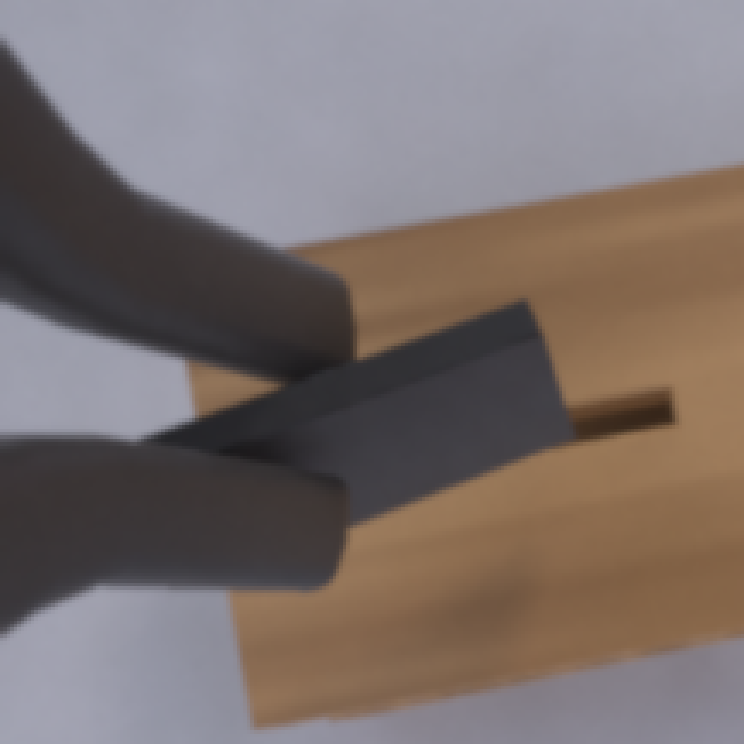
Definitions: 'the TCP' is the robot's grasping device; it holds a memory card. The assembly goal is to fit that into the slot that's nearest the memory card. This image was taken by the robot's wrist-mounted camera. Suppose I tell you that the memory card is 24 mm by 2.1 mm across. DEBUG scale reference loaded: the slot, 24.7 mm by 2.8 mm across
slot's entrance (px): (508, 437)
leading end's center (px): (404, 491)
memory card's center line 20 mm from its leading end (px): (347, 442)
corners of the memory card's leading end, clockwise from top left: (220, 546), (564, 412), (576, 439), (233, 574)
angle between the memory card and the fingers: 19°
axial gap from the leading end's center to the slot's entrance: 7.8 mm
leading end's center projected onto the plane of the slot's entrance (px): (444, 501)
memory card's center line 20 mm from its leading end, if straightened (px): (267, 455)

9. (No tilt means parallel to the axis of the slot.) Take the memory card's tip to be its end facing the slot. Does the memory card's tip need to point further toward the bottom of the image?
No

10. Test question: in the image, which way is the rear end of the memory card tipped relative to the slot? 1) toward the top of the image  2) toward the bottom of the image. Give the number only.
1

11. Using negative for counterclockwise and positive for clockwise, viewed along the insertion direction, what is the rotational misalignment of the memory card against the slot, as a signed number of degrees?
-13°

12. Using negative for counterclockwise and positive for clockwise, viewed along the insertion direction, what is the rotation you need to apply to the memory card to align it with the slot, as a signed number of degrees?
+13°

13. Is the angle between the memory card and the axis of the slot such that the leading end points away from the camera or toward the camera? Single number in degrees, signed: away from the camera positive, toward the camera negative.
11

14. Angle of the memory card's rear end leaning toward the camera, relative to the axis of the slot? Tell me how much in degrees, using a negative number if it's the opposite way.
11

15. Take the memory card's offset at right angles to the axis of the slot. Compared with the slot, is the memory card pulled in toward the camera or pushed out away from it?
Pushed out

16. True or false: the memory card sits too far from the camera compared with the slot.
True

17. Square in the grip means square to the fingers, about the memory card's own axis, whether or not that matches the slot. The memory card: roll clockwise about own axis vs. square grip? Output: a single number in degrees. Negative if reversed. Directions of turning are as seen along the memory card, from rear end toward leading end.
-26
